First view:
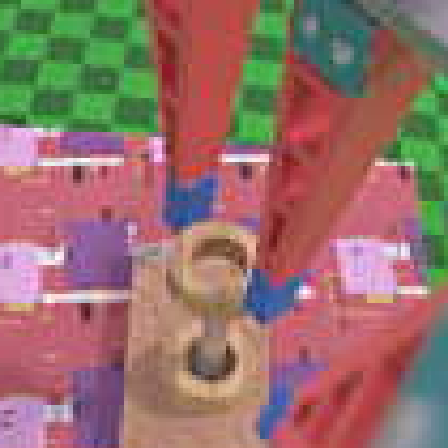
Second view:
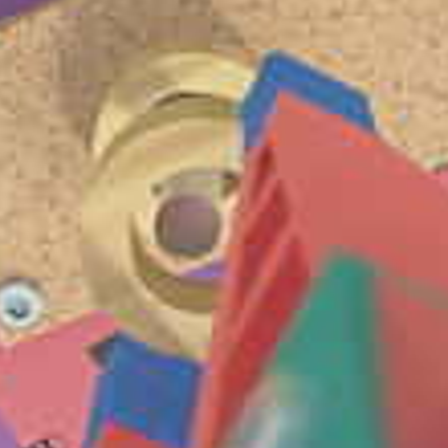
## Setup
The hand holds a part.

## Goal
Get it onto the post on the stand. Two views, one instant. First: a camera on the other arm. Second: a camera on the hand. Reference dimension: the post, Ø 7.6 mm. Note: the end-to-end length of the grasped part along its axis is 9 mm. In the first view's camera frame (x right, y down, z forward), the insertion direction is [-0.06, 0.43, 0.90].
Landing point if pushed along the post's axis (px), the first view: (213, 290)
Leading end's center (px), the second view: (206, 211)
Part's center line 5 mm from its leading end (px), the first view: (217, 269)
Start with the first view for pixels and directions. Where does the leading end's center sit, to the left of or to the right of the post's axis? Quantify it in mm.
Left, 3 mm
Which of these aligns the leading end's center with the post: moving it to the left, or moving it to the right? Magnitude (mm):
Right, 3 mm
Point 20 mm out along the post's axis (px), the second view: (181, 299)
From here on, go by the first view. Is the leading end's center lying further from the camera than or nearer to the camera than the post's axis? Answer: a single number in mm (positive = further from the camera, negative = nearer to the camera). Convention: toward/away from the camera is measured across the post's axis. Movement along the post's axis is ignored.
3
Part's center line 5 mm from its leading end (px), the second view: (206, 228)
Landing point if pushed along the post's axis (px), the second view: (207, 198)
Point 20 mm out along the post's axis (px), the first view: (231, 254)
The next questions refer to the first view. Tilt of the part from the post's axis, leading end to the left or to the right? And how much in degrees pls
0°
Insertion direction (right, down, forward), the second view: [0.00, -0.16, 0.99]
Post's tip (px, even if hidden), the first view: (221, 301)
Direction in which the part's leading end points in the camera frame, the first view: [-0.06, 0.44, 0.90]
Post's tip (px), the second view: (187, 227)
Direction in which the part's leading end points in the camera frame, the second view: [0.00, -0.16, 0.99]
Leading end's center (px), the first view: (215, 280)
